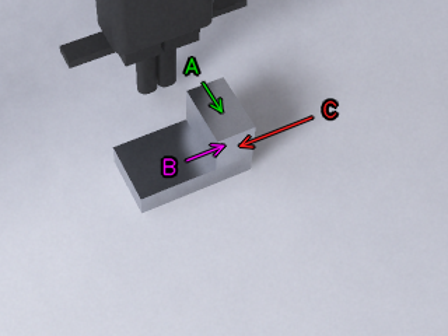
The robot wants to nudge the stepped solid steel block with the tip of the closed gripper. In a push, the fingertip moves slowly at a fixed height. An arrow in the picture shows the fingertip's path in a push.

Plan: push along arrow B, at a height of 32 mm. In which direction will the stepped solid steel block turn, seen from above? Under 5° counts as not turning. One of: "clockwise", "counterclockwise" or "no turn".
counterclockwise
